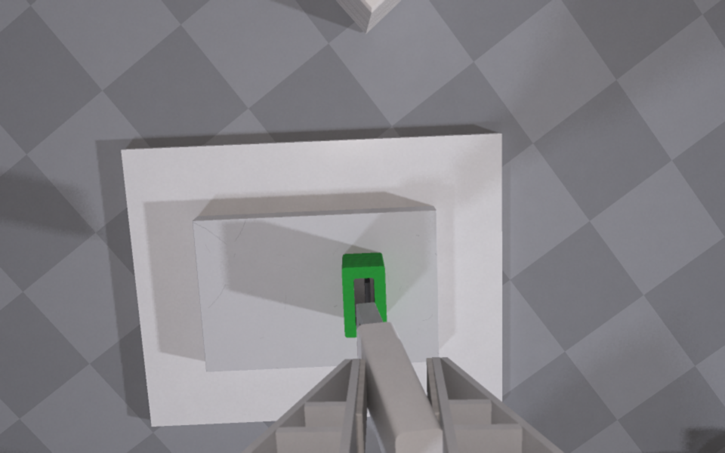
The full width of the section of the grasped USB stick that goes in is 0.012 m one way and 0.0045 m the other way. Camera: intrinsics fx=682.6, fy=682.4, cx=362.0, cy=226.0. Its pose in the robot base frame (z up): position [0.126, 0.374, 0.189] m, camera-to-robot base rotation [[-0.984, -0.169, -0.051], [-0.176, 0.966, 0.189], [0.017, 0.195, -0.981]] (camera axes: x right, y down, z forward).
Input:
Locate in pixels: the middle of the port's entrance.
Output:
(364, 302)

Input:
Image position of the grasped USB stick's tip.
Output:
(365, 325)

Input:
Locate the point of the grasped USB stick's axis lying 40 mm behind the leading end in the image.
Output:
(404, 427)

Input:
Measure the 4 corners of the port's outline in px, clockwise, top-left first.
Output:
(353, 278), (373, 277), (375, 325), (355, 326)

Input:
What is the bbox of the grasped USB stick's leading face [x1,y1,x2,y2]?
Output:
[355, 301, 375, 349]

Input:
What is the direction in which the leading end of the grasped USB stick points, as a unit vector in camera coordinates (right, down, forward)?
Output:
[-0.17, -0.32, 0.93]

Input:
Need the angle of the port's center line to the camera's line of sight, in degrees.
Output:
18°

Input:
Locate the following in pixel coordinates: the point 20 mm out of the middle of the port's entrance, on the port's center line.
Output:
(366, 329)

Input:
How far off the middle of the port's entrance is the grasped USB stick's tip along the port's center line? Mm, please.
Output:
10.6 mm

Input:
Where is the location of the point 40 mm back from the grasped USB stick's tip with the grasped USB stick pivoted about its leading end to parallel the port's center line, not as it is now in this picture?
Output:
(370, 401)

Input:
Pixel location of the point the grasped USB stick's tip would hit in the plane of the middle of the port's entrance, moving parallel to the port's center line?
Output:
(364, 311)

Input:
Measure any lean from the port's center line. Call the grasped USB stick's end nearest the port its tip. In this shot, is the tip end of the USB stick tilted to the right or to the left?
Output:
It's tilted to the left.

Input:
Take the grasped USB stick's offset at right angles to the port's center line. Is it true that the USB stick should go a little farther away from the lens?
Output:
No

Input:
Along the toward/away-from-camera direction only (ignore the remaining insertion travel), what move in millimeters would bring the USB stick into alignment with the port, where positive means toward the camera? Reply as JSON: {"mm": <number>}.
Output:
{"mm": 2.3}

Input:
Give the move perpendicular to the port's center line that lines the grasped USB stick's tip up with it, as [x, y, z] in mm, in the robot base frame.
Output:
[0.4, -2.3, 0.0]

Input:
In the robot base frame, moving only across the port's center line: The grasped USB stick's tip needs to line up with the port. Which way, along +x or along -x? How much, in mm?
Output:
+x, 0.4 mm

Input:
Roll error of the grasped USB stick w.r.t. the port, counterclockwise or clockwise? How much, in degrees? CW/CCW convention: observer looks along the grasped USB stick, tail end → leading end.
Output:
0°

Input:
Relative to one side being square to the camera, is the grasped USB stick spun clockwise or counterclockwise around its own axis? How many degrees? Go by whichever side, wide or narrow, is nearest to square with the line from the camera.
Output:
clockwise, 18°

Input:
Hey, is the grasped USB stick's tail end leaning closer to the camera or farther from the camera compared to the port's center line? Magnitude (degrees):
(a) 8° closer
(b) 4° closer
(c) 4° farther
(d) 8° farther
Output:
d

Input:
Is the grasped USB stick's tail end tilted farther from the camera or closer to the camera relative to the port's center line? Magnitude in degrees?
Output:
farther, 8°

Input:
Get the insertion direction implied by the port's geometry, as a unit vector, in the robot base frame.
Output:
[0.00, 0.00, -1.00]

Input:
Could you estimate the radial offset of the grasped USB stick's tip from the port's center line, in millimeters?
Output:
2.3 mm
